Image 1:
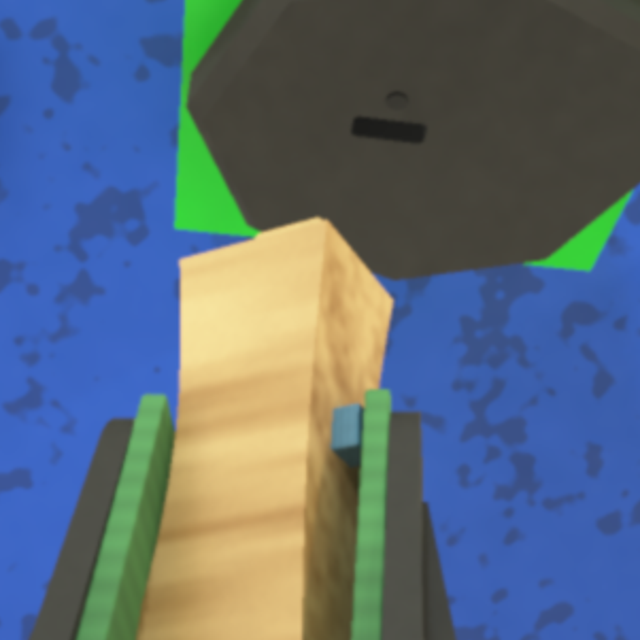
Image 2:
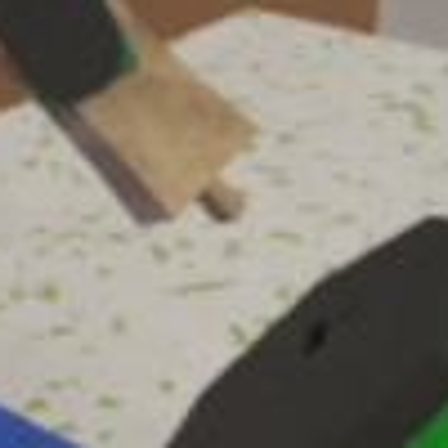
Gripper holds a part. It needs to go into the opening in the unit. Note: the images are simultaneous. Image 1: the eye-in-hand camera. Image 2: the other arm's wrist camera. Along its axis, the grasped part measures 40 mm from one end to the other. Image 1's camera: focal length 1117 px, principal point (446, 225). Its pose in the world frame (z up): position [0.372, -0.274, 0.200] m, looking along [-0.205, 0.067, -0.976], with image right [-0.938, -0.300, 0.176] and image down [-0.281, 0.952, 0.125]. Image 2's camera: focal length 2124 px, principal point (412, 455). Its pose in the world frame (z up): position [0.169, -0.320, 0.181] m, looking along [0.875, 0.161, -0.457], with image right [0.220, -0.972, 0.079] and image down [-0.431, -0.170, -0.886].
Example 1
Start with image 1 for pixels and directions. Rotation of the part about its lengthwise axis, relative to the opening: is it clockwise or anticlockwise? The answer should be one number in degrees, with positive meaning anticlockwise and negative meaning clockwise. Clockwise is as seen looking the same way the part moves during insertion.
34

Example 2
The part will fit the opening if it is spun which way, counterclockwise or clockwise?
clockwise

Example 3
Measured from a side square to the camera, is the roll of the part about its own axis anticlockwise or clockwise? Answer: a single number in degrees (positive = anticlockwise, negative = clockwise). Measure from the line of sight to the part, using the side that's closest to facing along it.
31

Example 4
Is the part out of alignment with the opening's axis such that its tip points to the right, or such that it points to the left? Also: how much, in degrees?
Right, 1°

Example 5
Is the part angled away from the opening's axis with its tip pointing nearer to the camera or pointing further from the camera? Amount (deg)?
Nearer, 2°

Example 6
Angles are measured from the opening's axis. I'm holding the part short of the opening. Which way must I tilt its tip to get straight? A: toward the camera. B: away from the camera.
B

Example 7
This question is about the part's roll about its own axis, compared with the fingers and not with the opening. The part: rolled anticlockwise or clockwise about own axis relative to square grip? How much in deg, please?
Anticlockwise, 21°

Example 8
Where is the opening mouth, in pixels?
(389, 130)

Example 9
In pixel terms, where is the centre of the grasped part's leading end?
(293, 232)

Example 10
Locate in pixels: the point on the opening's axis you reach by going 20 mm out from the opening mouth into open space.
(390, 302)

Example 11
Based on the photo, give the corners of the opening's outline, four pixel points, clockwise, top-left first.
(354, 115), (428, 124), (422, 144), (349, 135)

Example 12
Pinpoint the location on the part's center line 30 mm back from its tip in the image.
(267, 570)

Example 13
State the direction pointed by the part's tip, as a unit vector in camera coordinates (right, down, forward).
[-0.02, -0.80, 0.60]

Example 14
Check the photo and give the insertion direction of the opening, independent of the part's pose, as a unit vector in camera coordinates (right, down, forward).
[-0.04, -0.78, 0.62]

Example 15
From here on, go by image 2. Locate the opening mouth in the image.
(316, 337)

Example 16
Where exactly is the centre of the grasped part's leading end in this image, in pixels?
(233, 215)

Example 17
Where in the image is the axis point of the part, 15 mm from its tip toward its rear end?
(129, 107)

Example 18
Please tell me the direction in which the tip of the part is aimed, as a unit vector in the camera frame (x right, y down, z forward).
[0.67, 0.68, 0.31]

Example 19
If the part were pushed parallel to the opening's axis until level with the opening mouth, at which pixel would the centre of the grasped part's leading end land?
(318, 307)

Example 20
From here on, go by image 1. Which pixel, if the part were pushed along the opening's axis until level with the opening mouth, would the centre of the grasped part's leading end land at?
(300, 124)
